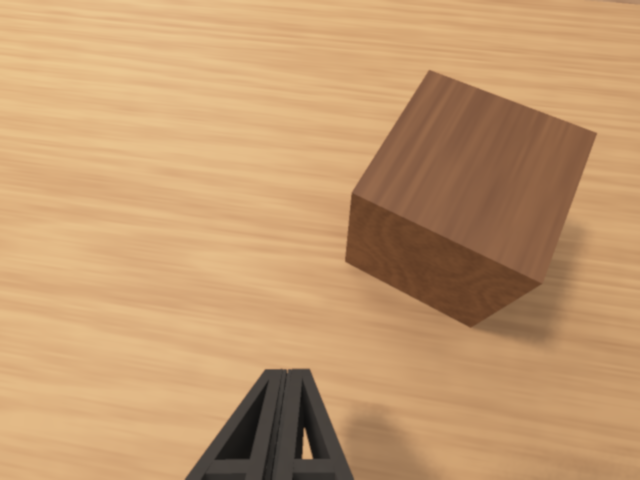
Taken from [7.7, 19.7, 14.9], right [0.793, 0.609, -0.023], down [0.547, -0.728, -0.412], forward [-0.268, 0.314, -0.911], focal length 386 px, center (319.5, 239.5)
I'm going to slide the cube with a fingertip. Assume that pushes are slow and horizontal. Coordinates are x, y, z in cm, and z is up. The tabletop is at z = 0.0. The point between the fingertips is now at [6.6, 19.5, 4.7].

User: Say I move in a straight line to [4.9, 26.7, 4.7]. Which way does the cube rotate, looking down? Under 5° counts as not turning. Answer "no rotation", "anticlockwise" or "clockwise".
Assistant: clockwise

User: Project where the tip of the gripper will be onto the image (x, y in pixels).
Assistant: [392, 163]
